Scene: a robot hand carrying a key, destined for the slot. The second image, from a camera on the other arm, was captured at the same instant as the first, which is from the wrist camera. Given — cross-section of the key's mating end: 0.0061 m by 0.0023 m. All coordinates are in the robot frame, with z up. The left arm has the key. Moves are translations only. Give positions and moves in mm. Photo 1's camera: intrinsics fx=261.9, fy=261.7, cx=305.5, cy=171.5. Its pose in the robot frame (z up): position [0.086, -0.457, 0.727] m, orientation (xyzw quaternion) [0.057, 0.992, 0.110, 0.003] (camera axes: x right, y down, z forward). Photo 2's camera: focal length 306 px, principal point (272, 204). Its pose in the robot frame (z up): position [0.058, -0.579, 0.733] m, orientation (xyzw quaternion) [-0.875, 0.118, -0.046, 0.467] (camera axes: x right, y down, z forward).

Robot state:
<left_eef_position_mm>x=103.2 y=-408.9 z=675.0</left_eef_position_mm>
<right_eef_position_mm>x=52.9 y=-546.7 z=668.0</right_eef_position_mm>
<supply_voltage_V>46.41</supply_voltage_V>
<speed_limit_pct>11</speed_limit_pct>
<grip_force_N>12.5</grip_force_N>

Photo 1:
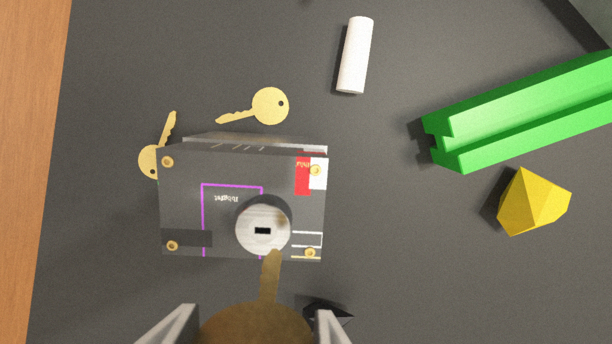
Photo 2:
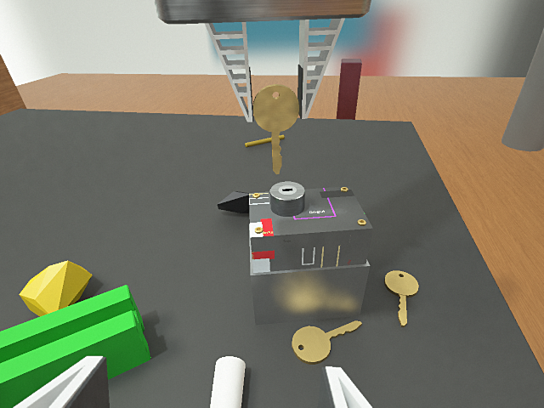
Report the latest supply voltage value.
46.41 V
